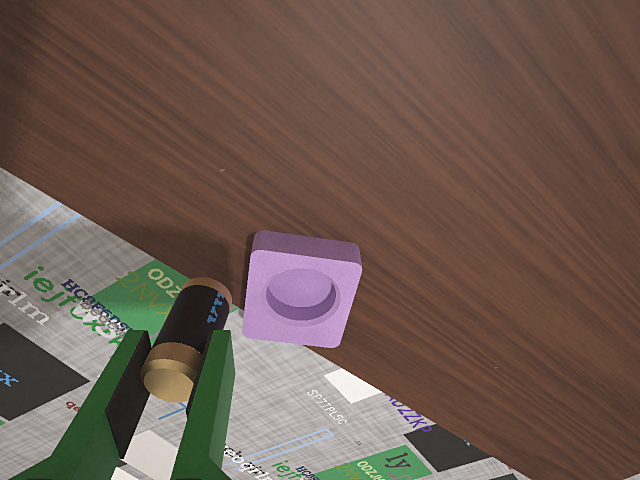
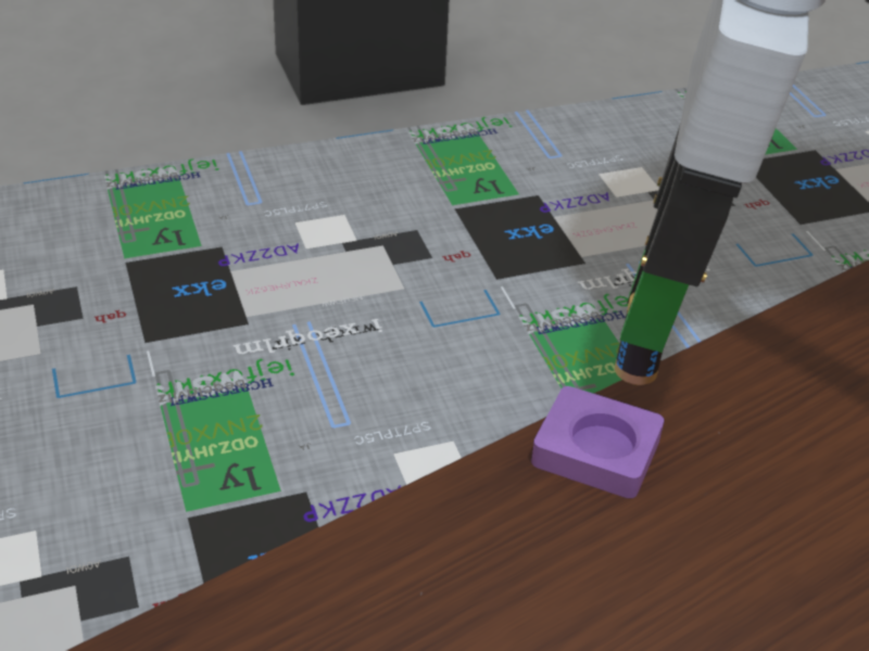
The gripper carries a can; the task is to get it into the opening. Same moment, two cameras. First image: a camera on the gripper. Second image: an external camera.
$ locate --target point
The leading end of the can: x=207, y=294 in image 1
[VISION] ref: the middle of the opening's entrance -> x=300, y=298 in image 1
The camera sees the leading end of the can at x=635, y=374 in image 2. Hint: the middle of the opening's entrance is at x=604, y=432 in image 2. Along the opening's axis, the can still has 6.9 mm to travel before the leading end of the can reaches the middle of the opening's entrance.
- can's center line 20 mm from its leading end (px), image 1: x=193, y=329
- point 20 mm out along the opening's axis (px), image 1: x=299, y=333
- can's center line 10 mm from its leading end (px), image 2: x=638, y=358
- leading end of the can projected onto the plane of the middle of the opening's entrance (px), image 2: x=633, y=384
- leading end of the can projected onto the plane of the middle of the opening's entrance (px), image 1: x=211, y=283

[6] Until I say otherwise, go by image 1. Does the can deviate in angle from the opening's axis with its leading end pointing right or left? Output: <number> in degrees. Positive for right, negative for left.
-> 5

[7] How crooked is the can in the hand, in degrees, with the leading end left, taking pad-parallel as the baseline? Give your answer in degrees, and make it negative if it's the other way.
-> -5

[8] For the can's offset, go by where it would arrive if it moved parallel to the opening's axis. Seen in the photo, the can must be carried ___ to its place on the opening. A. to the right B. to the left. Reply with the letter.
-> A

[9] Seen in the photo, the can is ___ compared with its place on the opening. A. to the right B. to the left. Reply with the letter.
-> B

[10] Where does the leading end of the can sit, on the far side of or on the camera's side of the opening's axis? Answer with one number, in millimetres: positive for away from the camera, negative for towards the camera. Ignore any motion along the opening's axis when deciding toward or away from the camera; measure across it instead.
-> -1.8

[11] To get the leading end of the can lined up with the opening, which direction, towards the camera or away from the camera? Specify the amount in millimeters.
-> 1.8 mm away
